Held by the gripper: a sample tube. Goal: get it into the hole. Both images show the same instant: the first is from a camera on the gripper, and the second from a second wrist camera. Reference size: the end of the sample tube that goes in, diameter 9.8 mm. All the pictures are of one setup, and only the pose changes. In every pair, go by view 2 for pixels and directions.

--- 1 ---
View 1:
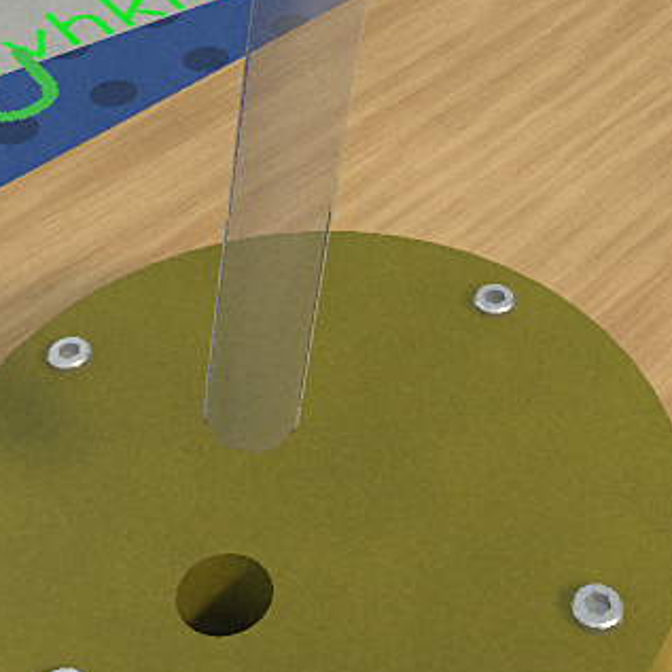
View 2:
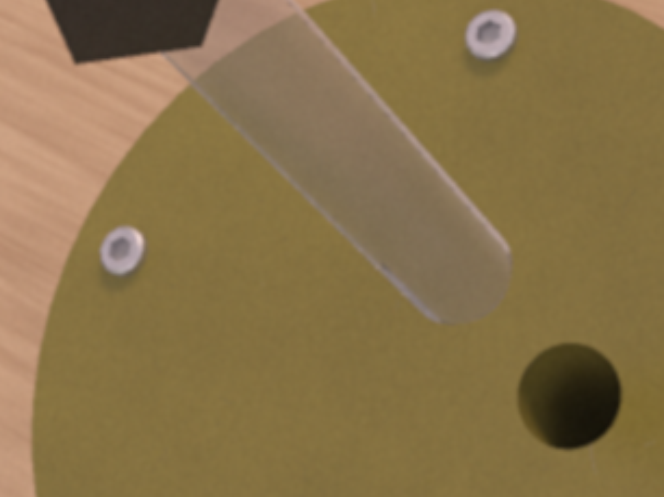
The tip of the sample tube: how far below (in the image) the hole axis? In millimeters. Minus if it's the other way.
-4.3

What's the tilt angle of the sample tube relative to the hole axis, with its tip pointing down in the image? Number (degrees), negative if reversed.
+9

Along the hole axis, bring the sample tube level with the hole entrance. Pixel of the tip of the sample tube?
[558, 354]

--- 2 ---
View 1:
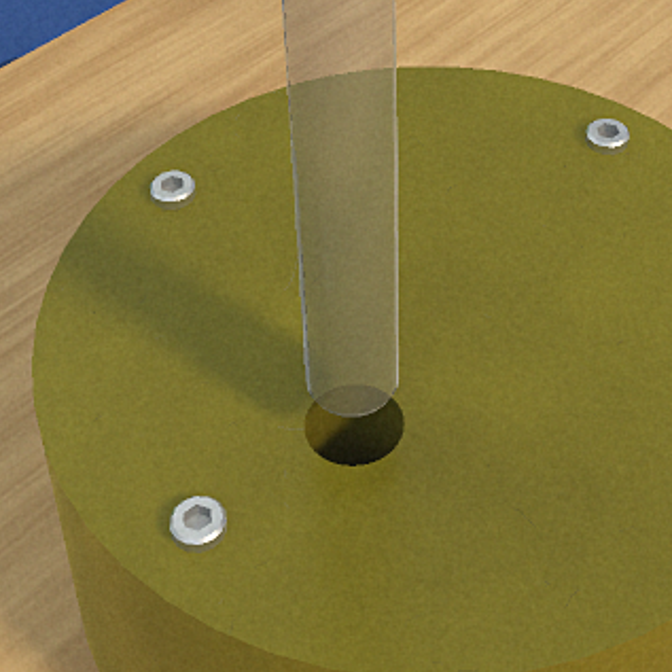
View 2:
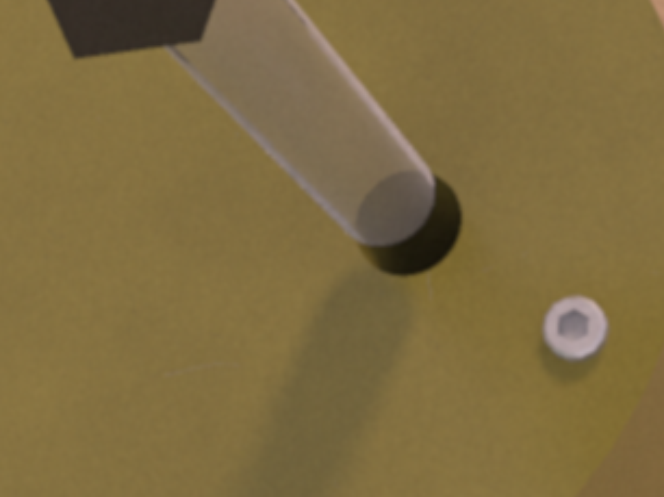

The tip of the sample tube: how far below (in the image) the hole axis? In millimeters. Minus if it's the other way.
0.0

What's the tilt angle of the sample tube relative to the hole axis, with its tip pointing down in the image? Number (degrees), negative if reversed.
0

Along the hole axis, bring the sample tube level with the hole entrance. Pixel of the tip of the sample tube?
[408, 222]

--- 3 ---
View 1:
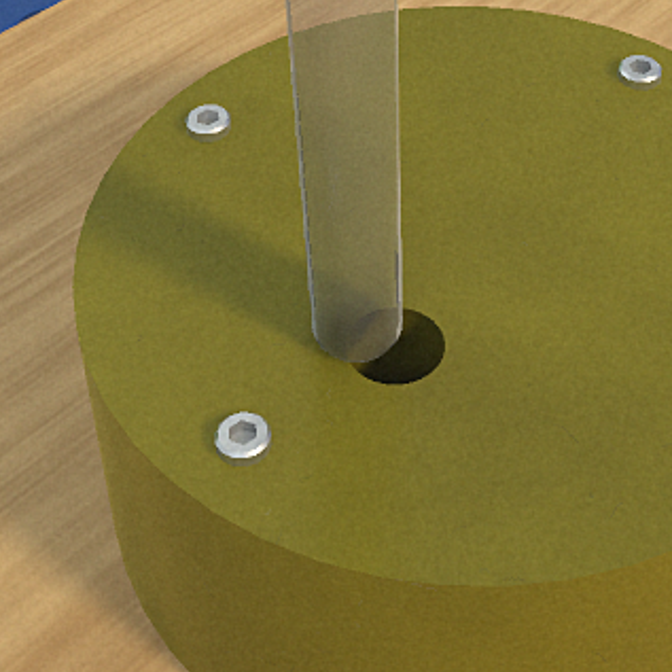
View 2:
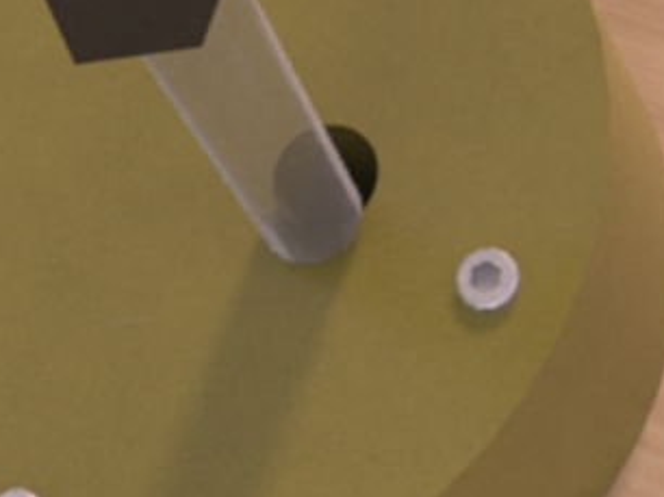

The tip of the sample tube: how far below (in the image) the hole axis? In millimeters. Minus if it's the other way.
+4.4

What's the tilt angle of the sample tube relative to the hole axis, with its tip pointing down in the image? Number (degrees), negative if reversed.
+1

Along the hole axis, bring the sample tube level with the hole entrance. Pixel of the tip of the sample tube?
[315, 221]
